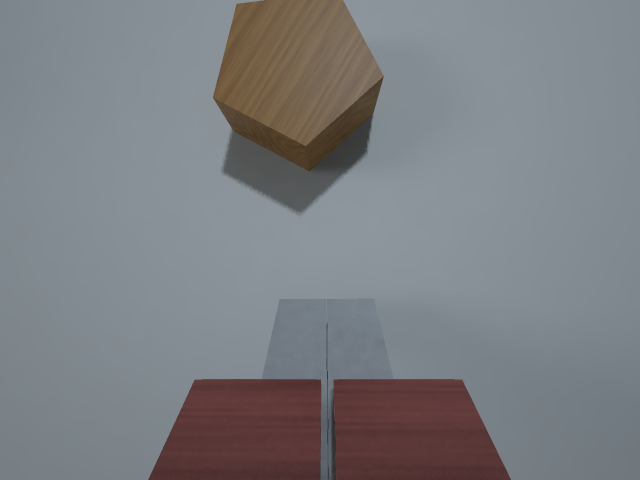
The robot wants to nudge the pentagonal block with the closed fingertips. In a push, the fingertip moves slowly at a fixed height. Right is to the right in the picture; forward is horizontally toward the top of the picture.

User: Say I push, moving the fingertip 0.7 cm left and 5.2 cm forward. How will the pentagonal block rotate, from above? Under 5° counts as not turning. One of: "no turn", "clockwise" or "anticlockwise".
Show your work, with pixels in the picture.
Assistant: The push goes from [326, 312] to [304, 138].
In the picture, it goes mostly up.
The center of mass is at [298, 83].
The push's line passes through the center of mass.
Pushing up, through the center of mass, slides it with almost no turn.
Answer: no turn

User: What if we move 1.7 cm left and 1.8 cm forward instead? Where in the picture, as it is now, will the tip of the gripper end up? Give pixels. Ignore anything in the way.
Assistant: [269, 247]
